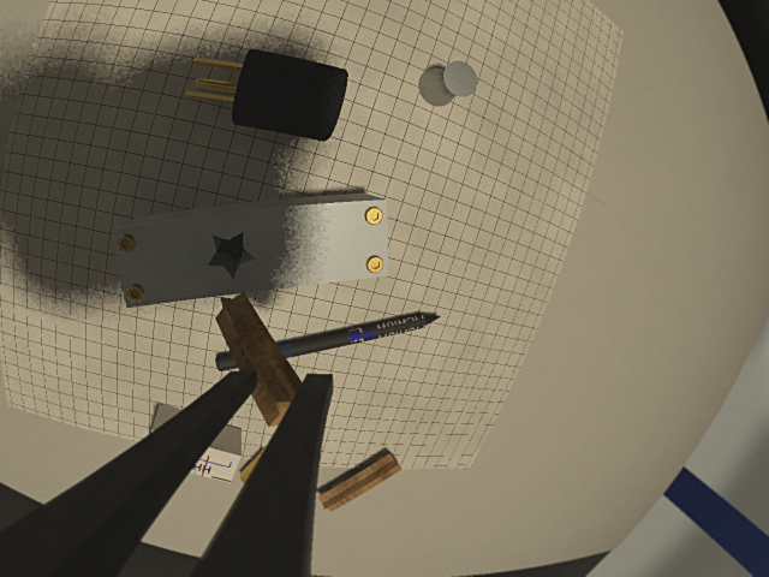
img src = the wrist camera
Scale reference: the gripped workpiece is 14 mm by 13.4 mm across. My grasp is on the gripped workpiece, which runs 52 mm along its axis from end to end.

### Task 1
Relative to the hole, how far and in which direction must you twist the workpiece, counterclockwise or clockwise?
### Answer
Twist it 3.1° counterclockwise.

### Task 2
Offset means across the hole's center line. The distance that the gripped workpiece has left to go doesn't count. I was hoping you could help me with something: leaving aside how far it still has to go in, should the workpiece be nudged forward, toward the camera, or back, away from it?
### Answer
forward

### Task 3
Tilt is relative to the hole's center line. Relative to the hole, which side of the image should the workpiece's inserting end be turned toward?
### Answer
Right

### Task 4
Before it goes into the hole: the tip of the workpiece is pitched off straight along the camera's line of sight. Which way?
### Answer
Toward the lens

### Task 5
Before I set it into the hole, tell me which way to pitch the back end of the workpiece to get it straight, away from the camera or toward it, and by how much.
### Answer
Toward the camera by 6.9°

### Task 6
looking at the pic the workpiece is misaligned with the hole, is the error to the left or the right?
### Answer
to the right

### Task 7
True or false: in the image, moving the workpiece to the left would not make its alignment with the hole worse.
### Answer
True

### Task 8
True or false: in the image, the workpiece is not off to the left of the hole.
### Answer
True
